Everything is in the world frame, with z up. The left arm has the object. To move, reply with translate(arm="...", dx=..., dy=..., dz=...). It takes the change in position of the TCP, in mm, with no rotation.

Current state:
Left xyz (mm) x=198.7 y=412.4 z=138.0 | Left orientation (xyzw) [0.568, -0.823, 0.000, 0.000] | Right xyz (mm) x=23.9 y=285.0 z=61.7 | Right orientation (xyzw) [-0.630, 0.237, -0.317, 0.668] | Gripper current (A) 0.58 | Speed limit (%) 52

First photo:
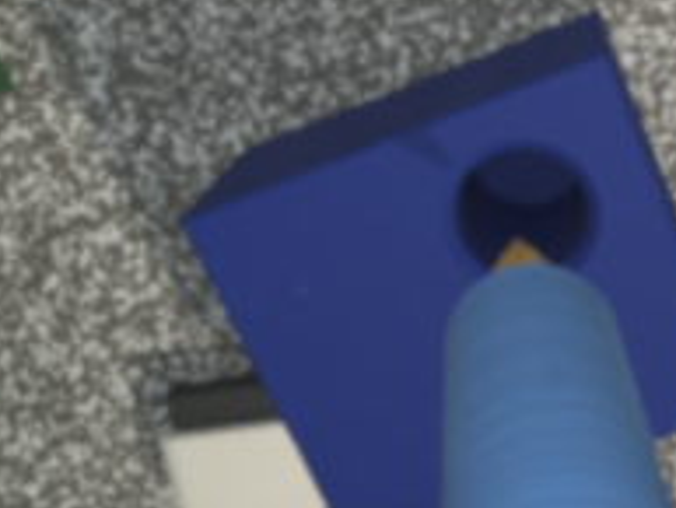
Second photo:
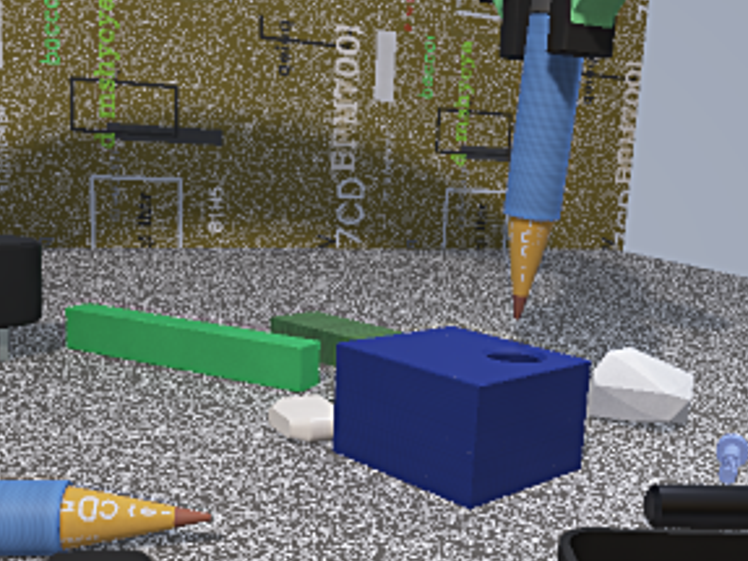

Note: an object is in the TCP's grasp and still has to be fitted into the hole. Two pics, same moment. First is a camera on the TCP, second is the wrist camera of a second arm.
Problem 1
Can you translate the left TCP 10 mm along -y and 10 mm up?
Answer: translate(arm="left", dx=0.0, dy=-10.0, dz=10.0)
